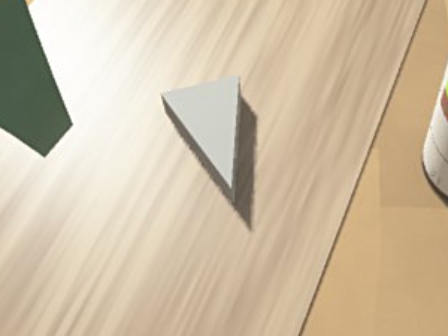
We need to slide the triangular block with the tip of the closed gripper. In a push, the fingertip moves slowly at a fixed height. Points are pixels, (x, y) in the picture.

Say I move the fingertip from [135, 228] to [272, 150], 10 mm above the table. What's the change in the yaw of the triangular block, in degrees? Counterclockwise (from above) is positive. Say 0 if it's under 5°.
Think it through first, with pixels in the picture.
In the picture, it goes mostly right.
The center of mass is at [211, 126].
The push's line passes below the center of mass.
Pushing right, below the center of mass, turns it counterclockwise.
Answer: 48
